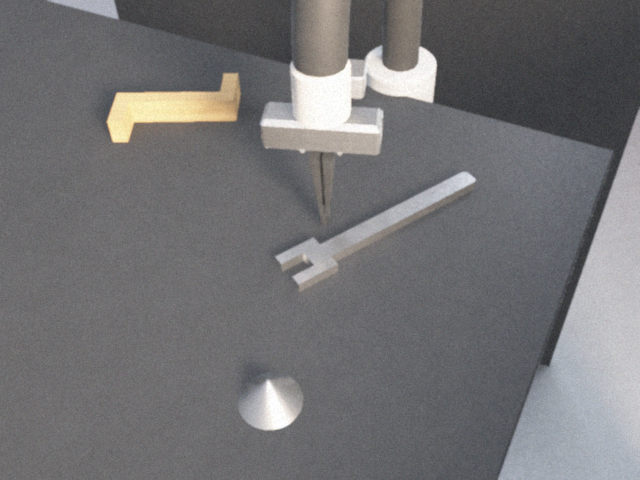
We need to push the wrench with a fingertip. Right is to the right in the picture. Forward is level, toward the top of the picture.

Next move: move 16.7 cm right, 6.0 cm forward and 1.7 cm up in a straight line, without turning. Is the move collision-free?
Yes
